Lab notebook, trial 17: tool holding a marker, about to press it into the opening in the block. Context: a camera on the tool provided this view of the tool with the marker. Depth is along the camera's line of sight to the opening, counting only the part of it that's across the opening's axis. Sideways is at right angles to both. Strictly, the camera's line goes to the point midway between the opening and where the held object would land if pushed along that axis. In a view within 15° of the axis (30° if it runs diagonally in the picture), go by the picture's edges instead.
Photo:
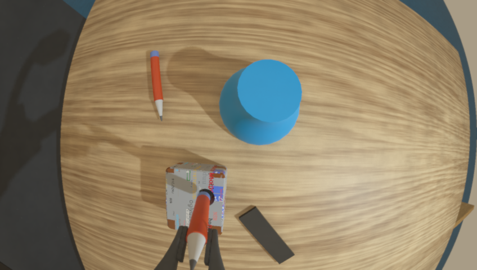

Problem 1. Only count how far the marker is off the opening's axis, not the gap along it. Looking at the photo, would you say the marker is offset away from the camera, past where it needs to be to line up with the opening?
No
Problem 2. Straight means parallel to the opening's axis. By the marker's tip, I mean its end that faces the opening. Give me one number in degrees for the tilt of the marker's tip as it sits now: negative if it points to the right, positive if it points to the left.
+6°
